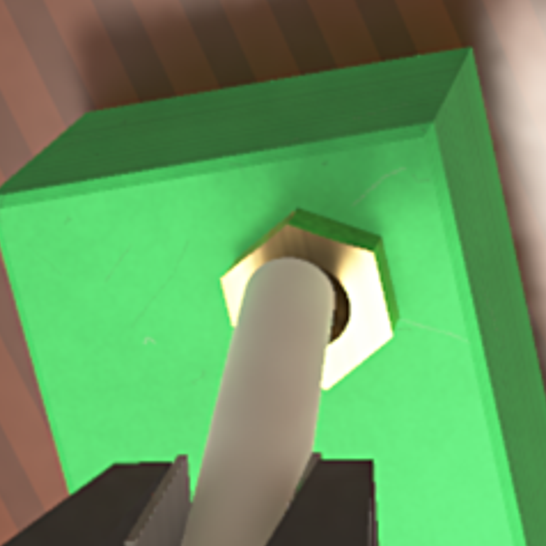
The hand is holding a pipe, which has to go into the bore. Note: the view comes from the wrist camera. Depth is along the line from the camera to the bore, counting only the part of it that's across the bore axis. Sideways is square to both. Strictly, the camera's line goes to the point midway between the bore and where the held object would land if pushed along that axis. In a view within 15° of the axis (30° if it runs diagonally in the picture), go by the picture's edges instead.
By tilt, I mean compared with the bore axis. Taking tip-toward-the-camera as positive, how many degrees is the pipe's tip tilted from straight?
2 degrees
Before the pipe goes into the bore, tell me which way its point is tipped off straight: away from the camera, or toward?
Toward
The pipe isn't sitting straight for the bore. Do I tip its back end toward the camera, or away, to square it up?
Toward
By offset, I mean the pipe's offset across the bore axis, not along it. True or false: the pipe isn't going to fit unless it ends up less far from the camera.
False
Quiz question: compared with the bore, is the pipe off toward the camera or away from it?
Toward it
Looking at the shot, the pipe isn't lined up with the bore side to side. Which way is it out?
Left
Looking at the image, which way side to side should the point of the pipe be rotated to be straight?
Right
